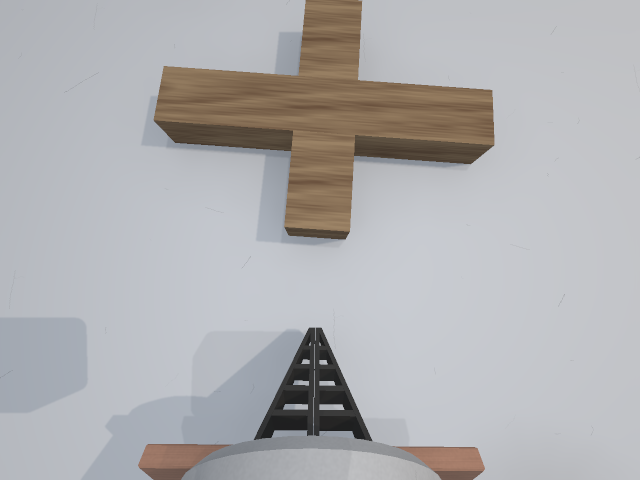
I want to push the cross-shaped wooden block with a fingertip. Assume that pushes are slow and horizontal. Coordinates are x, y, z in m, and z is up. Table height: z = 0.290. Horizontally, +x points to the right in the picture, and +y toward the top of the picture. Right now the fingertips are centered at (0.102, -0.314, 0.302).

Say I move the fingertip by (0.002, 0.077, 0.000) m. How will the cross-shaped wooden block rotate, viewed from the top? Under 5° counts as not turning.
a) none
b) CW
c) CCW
a
